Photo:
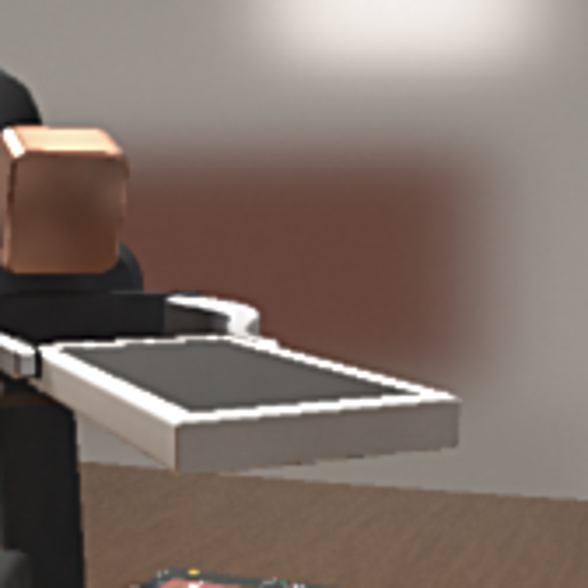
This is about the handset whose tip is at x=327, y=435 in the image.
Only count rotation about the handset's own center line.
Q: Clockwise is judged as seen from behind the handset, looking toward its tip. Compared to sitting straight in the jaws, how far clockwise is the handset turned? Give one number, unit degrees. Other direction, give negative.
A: 2

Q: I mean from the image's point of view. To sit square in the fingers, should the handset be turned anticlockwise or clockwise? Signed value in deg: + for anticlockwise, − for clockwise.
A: -2

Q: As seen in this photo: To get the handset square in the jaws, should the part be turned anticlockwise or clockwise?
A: clockwise
